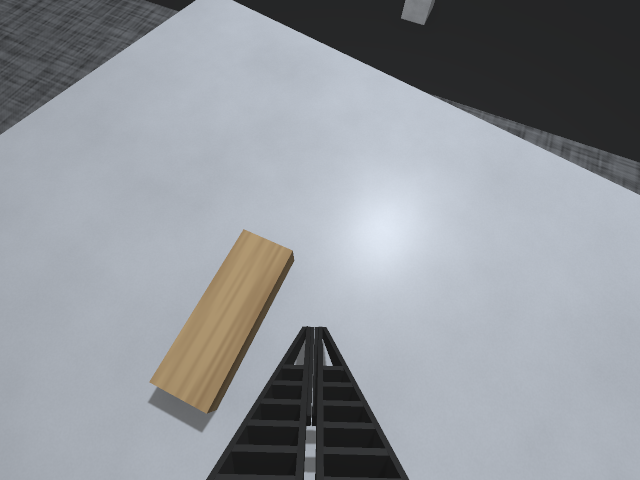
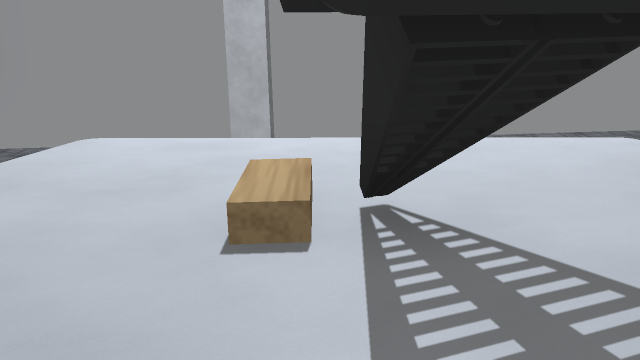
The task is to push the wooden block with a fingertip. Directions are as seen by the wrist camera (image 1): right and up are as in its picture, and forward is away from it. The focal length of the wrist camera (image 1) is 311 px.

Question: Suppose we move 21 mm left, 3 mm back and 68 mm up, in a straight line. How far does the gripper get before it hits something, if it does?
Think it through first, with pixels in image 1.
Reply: Path of the gripper's tip: [314, 331] to [262, 165]
Height above the table: 5 mm to 34 mm
Nothing is in the way.
Answer: All the way

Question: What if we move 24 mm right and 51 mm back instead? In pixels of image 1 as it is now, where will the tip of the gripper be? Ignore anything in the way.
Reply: [409, 392]
